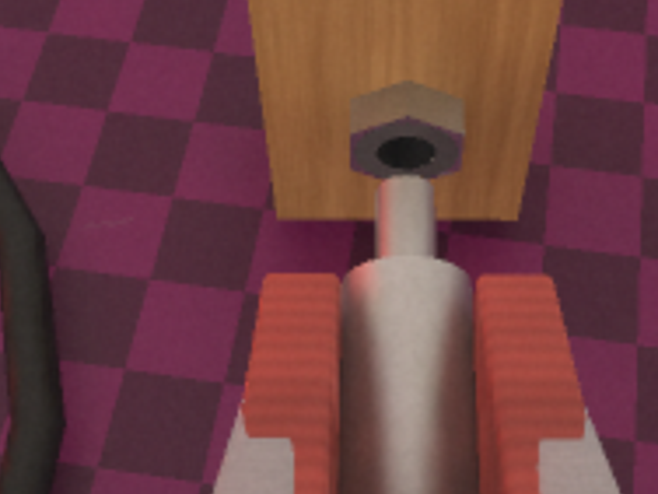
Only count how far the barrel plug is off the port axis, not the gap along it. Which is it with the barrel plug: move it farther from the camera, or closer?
Move it farther from the camera, 2.8 mm.
